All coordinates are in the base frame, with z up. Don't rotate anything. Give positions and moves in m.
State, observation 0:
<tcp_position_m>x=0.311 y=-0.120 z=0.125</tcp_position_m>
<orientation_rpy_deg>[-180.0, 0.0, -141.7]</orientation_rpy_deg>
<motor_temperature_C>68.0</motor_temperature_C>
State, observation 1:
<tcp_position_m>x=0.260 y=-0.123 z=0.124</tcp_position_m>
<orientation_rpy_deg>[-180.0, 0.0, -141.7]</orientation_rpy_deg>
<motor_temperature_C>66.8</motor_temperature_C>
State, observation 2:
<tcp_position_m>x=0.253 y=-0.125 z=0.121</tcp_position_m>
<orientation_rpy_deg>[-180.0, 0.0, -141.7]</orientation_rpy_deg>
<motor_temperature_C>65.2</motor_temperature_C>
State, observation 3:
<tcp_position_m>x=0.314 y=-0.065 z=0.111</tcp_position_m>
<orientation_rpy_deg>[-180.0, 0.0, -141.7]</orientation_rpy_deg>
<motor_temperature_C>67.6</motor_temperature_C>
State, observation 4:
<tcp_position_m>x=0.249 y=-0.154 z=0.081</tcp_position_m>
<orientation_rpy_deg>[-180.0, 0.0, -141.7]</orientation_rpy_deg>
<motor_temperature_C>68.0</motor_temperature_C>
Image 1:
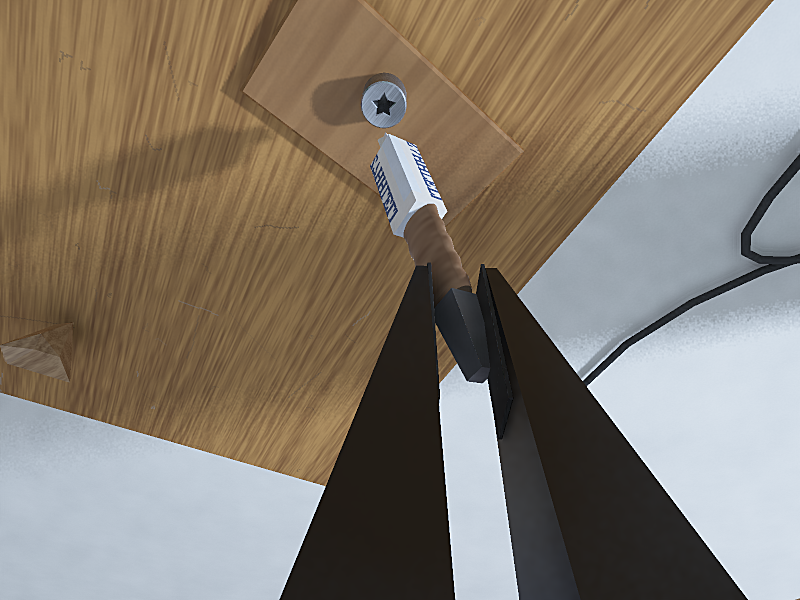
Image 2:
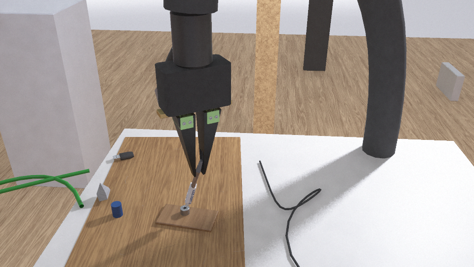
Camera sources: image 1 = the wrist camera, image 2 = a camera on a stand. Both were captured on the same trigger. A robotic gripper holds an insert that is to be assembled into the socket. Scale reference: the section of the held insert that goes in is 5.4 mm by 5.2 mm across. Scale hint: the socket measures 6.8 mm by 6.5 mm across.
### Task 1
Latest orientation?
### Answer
[-180.0, 0.0, -141.7]

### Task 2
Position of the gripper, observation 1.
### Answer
x=0.260 y=-0.123 z=0.124
